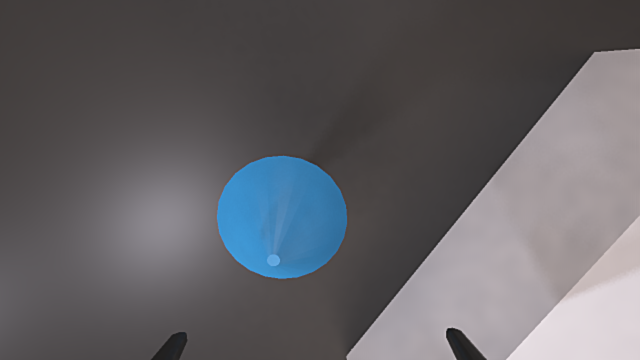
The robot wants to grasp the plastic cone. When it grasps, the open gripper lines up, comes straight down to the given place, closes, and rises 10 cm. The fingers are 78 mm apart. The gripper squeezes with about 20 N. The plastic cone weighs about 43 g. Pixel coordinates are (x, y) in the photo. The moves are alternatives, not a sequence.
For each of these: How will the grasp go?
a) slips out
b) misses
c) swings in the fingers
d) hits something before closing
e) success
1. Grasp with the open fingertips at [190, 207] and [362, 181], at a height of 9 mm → a
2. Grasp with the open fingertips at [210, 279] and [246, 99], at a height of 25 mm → b
